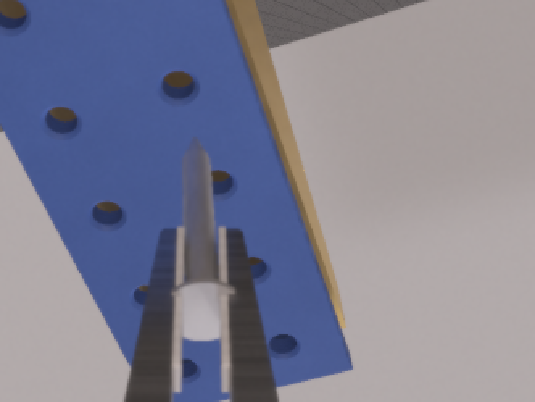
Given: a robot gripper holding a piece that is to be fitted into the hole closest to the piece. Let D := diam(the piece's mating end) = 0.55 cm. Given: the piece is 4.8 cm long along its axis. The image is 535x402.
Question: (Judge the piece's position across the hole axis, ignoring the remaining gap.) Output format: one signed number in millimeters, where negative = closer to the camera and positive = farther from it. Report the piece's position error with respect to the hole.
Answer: -3.7

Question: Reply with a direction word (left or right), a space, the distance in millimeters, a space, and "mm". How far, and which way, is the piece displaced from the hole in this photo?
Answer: right 3.6 mm

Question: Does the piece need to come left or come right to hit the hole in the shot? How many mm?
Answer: Left, 3.6 mm

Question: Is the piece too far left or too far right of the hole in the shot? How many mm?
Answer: Right, 3.6 mm
